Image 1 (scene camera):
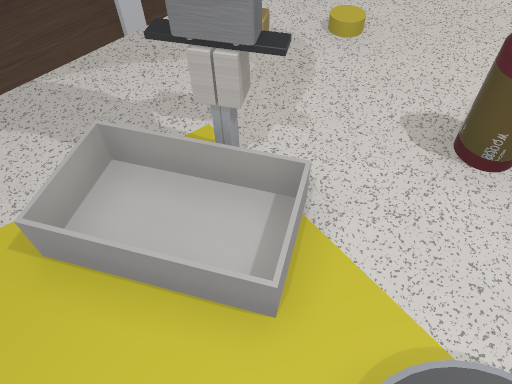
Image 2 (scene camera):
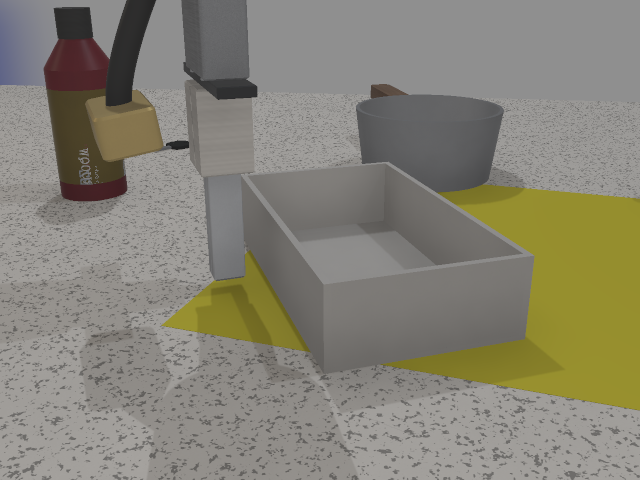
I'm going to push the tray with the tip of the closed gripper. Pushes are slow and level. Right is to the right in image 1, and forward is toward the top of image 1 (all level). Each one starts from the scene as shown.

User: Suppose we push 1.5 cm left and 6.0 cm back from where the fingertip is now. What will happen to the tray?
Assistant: It slides, and turns clockwise by about 5° (seen from above).

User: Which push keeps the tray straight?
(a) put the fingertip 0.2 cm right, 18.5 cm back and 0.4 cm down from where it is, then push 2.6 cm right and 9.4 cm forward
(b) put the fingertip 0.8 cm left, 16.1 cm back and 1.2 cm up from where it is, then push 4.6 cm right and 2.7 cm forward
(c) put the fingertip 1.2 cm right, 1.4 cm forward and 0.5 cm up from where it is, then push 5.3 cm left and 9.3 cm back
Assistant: (c)

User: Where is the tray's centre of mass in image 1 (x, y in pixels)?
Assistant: [177, 214]
